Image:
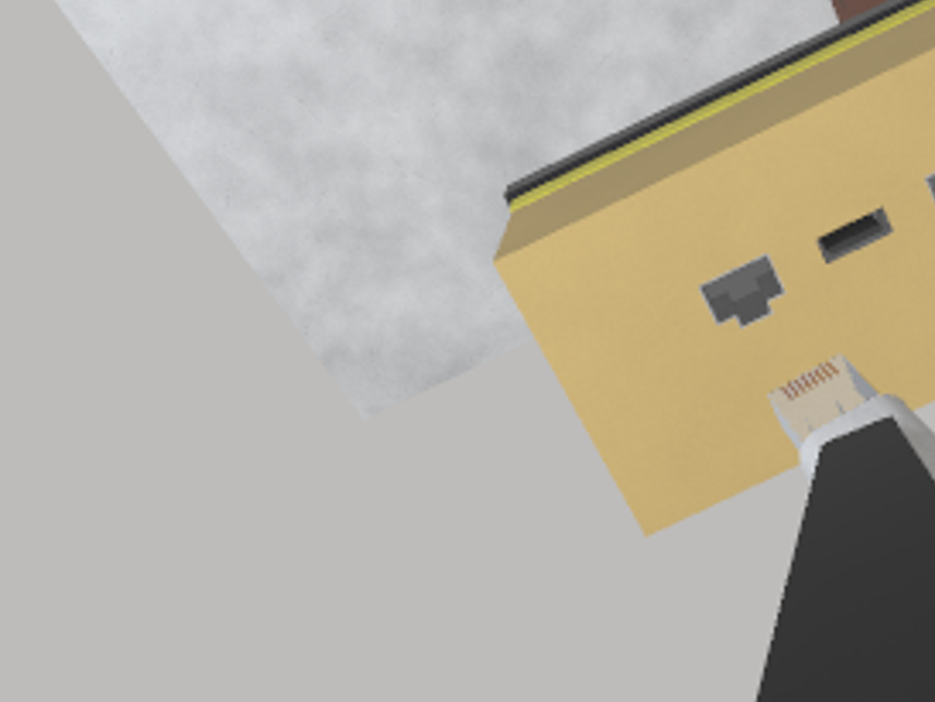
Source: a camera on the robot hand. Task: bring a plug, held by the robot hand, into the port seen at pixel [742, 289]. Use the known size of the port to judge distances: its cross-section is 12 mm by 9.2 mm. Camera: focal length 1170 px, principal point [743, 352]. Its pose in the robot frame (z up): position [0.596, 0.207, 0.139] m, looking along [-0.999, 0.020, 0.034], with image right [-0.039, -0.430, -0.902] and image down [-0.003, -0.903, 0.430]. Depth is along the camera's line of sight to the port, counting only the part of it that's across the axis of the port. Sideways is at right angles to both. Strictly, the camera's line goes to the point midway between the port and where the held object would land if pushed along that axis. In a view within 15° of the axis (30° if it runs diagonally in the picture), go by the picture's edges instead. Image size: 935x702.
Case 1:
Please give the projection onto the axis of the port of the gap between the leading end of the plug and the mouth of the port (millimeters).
35 mm

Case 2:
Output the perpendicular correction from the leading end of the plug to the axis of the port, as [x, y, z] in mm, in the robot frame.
[2.4, 6.5, 2.9]

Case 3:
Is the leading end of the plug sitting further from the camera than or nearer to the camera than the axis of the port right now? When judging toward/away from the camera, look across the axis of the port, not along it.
further

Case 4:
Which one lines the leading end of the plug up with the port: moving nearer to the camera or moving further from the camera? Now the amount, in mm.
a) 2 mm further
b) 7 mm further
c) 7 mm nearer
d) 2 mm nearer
c

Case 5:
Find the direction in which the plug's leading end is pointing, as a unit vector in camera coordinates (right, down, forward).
[-0.34, -0.44, 0.83]

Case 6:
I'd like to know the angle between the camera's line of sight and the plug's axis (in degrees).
37°

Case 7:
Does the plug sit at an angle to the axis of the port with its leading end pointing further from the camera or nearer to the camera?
nearer

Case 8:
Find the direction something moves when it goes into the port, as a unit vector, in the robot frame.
[-0.94, 0.34, 0.00]

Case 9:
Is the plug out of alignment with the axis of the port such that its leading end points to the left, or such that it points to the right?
left

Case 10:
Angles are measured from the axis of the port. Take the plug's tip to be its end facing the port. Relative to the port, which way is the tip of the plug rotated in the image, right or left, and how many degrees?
Left, 8 degrees

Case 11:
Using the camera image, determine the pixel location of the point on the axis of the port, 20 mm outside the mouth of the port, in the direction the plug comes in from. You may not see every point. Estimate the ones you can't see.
[757, 324]

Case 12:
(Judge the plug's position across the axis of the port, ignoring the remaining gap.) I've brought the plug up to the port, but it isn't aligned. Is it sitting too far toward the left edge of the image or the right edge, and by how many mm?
The right edge, 3 mm

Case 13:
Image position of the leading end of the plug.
[811, 390]

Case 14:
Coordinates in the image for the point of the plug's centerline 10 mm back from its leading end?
[841, 427]

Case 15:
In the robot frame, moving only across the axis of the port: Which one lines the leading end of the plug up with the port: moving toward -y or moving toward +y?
+y

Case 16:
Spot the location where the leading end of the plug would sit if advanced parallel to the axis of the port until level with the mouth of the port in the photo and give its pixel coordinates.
[775, 318]
